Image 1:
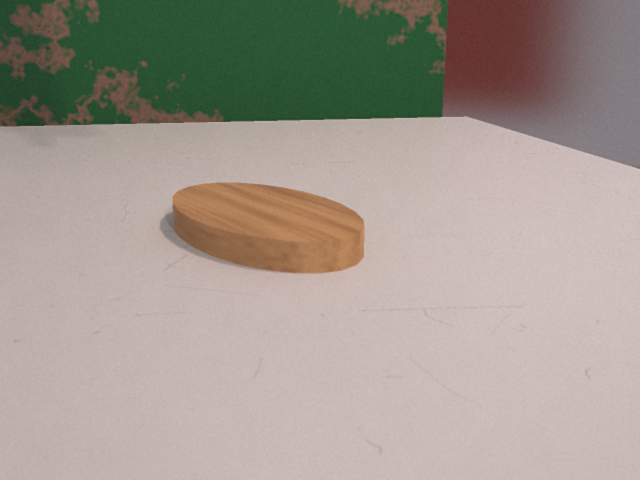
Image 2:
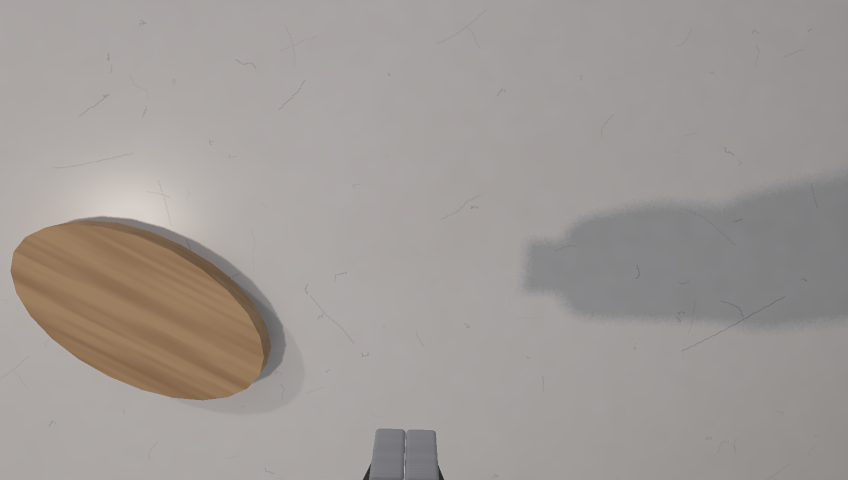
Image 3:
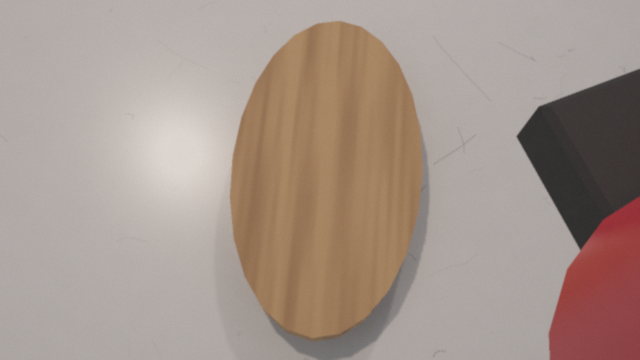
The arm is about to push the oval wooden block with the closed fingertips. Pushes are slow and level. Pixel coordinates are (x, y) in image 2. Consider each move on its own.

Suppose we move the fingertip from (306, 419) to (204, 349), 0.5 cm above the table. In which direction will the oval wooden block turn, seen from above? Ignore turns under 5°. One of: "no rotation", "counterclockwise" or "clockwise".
no rotation

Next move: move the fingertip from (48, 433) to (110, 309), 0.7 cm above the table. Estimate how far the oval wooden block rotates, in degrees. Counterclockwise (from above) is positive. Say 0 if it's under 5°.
-16

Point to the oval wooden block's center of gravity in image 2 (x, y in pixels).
(145, 310)

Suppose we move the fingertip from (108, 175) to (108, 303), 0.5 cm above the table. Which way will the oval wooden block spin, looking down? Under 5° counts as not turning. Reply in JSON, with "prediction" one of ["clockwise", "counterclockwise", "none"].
{"prediction": "counterclockwise"}

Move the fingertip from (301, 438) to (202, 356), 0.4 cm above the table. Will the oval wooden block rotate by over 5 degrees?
No

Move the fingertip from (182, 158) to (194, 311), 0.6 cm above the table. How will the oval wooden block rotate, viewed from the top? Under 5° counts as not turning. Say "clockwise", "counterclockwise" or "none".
clockwise

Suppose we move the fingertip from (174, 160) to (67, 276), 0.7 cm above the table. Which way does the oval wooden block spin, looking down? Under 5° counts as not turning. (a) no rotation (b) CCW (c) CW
b

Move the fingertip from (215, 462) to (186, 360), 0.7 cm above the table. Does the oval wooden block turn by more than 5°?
Yes.

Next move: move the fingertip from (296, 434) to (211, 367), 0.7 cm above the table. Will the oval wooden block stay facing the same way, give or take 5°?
Yes

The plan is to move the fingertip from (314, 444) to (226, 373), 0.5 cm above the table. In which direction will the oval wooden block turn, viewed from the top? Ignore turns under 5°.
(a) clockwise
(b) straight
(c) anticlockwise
b
